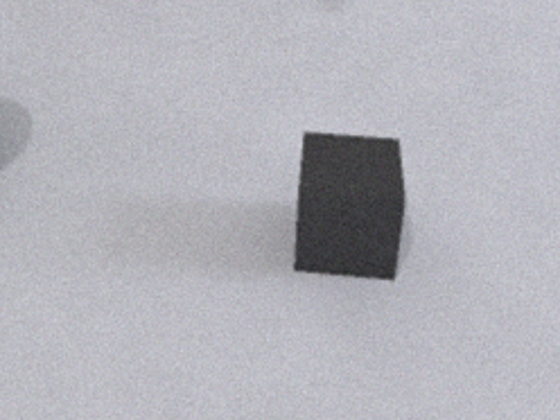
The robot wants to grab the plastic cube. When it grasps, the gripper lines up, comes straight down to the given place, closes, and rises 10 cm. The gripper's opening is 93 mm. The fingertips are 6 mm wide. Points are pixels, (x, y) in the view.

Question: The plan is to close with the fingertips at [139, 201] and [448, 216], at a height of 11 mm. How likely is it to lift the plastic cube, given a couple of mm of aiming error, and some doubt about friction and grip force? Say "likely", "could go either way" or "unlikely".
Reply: likely
